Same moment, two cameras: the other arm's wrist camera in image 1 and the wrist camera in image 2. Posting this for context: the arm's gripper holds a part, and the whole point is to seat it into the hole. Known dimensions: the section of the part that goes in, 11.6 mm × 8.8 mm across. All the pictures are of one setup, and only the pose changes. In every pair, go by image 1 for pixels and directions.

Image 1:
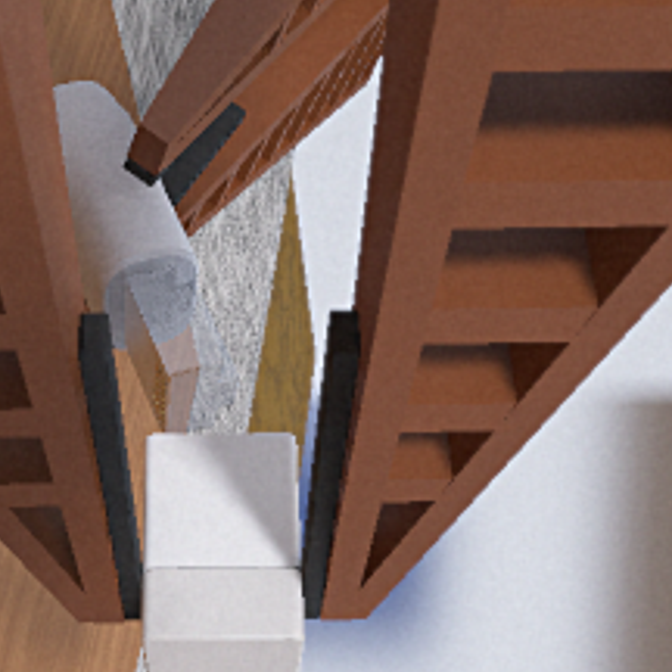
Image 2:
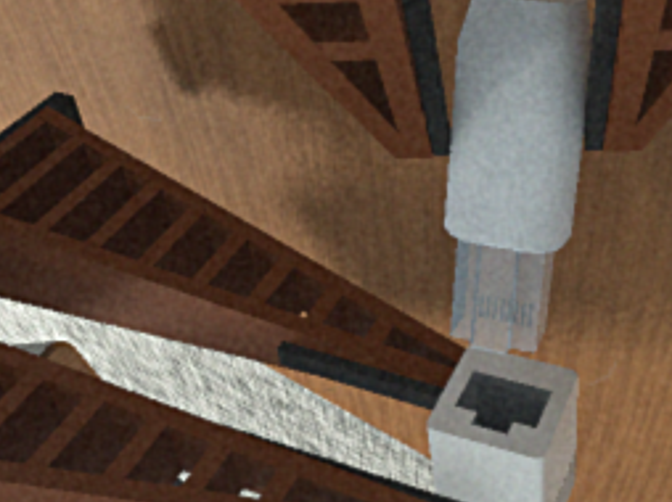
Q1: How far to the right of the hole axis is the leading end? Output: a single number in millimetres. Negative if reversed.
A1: -3.1

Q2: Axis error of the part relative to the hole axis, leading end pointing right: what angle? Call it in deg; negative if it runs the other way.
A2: 20.1

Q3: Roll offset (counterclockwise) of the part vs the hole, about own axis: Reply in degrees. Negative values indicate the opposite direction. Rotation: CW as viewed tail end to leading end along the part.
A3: 5.6

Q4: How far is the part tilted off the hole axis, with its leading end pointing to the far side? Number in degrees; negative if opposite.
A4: -0.3

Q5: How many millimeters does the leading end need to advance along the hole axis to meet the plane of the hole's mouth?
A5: 9.0 mm

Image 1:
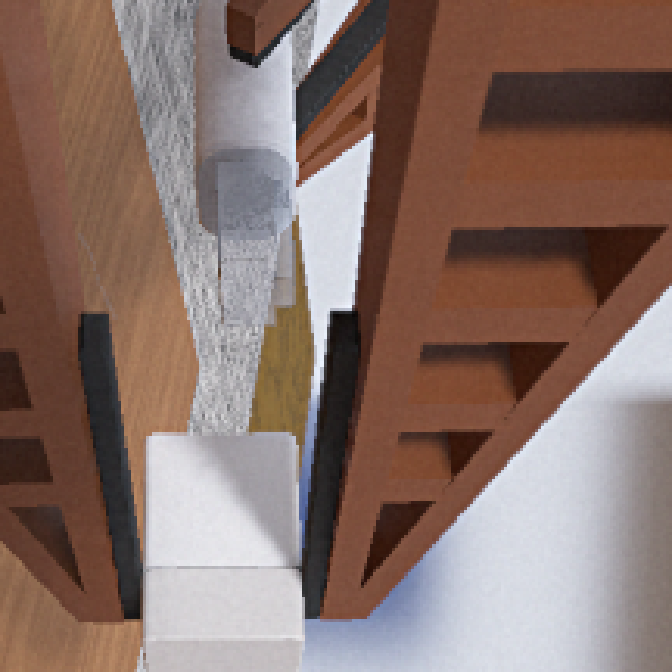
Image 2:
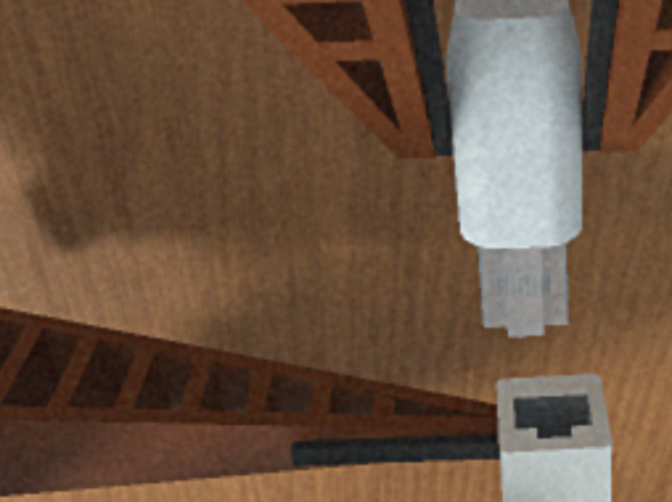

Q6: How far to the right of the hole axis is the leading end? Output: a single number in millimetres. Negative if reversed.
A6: 3.5

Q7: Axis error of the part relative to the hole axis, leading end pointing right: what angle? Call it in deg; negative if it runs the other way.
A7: -0.2

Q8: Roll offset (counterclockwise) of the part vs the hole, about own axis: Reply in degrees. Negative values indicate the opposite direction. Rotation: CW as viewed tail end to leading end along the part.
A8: -2.1

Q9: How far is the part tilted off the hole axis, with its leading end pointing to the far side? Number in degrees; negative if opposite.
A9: 0.5

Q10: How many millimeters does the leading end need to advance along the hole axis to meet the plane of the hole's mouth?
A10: 22.6 mm

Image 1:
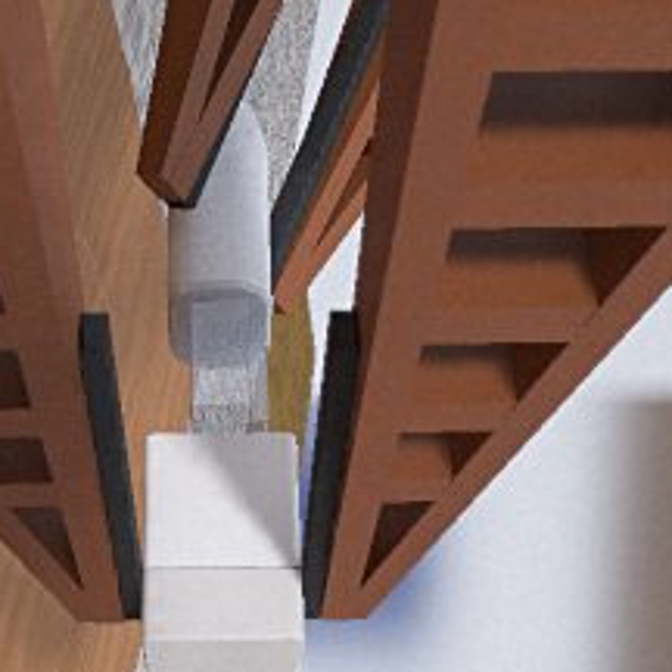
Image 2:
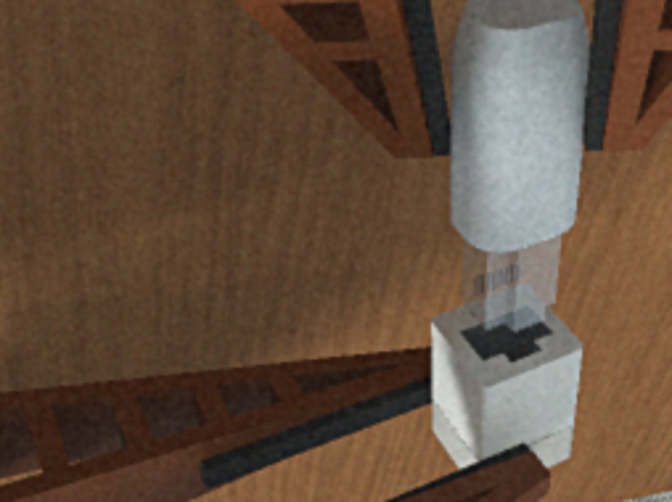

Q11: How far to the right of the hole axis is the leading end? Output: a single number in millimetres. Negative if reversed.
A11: 0.1

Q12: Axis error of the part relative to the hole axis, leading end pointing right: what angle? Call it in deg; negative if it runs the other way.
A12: 0.0

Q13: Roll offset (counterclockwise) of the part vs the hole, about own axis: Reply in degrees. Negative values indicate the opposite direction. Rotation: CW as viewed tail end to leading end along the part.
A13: 0.0

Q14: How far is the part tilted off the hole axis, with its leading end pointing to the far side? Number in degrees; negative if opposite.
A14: 0.0

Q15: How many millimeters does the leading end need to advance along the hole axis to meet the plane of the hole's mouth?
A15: 5.6 mm

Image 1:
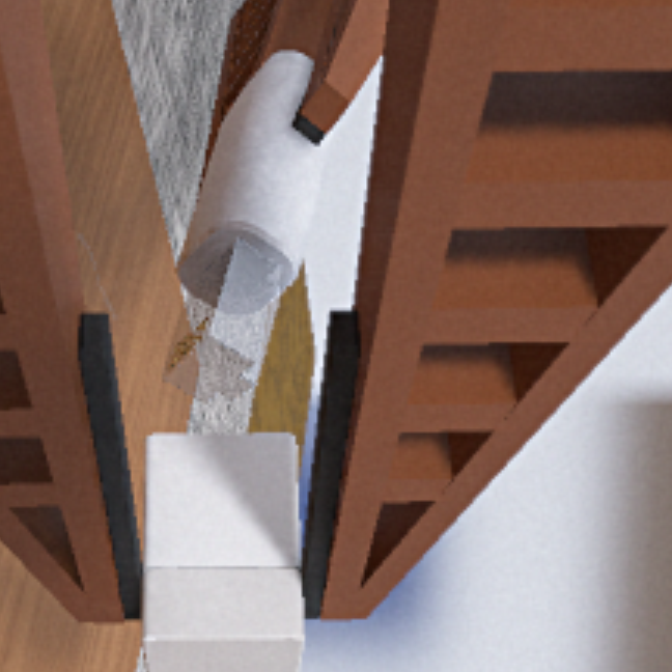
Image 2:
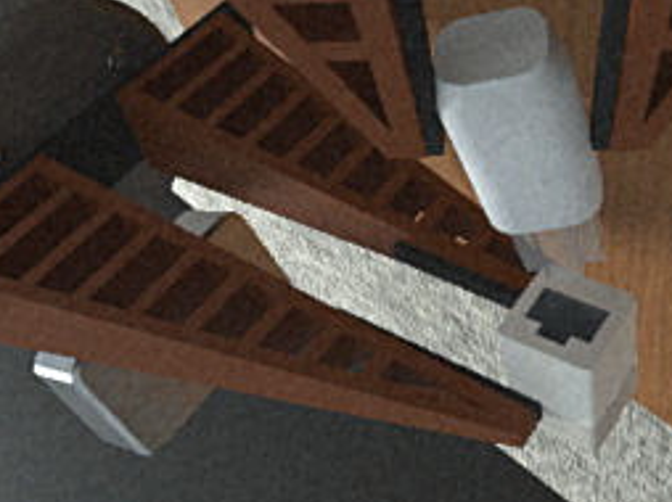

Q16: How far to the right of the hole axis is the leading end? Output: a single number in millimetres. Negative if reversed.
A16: -1.5

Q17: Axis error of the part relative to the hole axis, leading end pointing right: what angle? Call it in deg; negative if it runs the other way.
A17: -13.9

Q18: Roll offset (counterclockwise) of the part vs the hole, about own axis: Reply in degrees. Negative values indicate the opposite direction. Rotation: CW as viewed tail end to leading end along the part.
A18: 32.4

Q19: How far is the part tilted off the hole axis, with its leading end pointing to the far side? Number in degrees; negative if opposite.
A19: 0.2

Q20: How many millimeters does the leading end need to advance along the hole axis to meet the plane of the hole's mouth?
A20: 14.3 mm

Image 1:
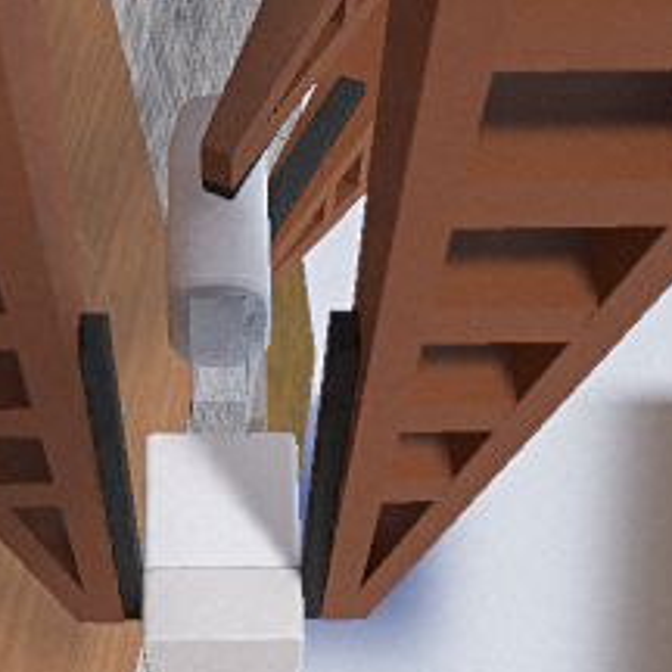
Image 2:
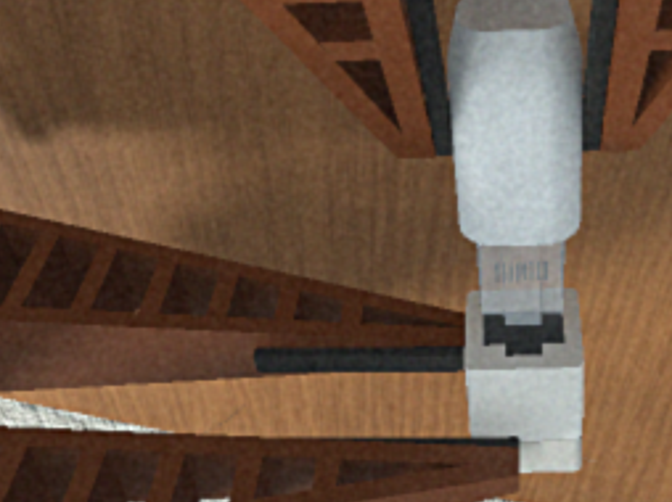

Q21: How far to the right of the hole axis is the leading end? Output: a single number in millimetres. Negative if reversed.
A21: 0.0

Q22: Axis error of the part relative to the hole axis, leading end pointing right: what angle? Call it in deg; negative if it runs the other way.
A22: 0.0

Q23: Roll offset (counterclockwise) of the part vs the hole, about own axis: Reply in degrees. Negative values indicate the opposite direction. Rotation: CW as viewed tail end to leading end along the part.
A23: 0.0

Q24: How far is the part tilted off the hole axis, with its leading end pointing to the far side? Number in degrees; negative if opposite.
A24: 0.0

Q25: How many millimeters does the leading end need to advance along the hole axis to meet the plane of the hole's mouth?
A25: 5.8 mm

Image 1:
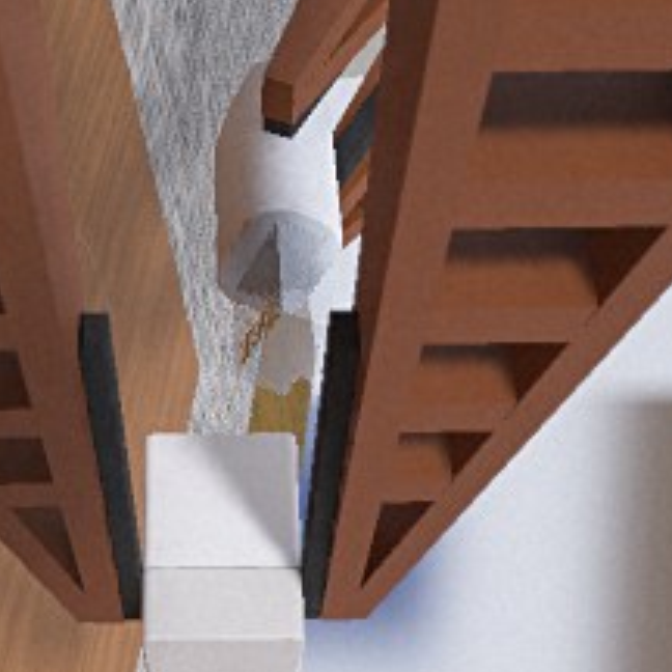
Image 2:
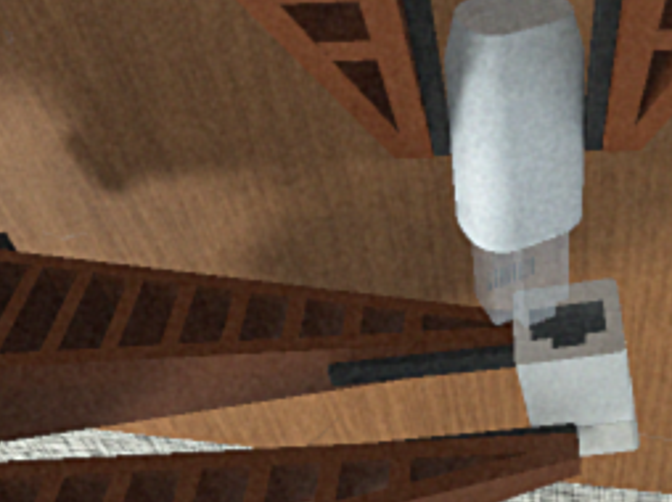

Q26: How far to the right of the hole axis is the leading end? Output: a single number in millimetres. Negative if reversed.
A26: 7.5

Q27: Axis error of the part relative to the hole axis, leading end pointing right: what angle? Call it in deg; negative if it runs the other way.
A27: 0.5

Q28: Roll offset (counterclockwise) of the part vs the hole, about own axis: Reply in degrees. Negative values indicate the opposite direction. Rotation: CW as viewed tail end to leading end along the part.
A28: 26.3

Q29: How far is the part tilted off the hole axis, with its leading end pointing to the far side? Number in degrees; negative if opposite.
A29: -8.2

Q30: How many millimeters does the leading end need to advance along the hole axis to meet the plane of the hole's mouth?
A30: 12.9 mm
